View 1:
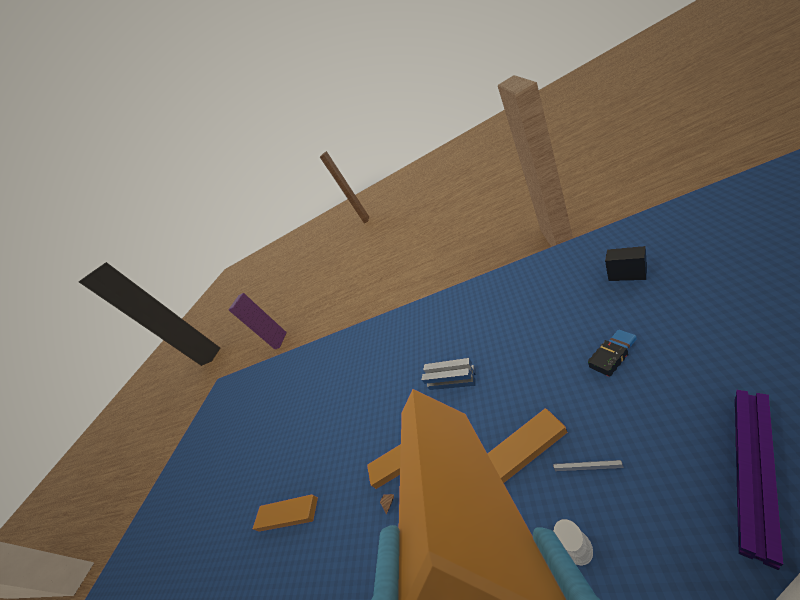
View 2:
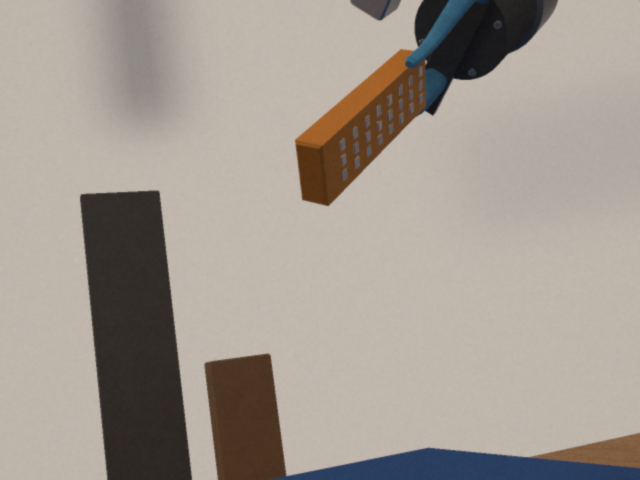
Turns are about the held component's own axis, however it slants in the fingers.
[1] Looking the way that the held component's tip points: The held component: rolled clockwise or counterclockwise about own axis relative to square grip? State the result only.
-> clockwise
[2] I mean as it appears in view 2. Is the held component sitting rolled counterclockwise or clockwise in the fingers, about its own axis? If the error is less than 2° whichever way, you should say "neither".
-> counterclockwise
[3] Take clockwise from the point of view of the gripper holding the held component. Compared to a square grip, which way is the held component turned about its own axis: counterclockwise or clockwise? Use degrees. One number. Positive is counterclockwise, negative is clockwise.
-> -25
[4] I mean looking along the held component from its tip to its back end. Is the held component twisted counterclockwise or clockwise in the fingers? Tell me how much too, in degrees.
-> counterclockwise, 25°
